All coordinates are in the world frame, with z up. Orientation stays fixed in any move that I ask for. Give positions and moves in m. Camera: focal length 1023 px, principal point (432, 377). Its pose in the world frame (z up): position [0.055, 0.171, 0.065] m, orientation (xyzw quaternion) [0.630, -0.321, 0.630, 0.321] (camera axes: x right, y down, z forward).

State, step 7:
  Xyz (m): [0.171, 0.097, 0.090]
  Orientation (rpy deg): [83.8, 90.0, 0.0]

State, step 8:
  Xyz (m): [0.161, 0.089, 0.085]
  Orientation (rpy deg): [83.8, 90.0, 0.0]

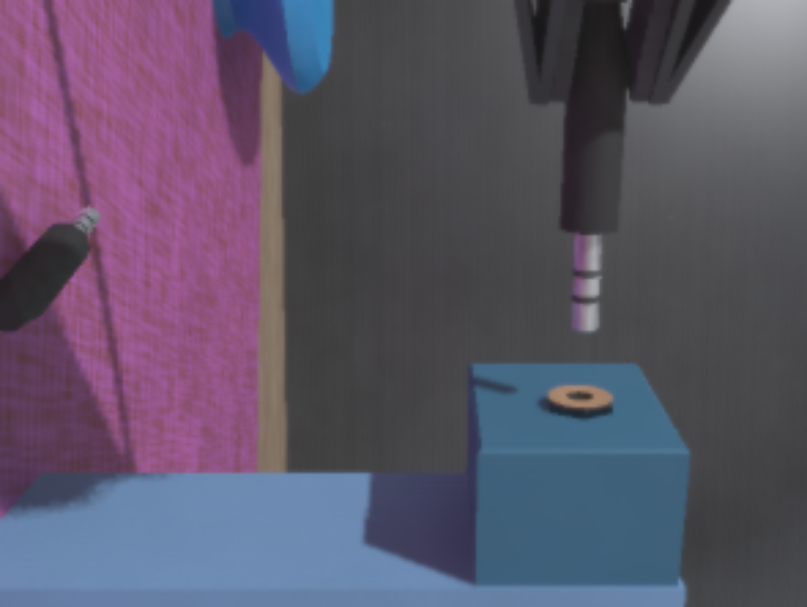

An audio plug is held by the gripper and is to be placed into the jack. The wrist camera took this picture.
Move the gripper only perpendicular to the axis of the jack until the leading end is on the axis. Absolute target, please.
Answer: [0.161, 0.089, 0.085]

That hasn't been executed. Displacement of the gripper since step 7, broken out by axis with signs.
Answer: [-0.010, -0.008, -0.005]

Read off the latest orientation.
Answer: [83.8, 90.0, 0.0]
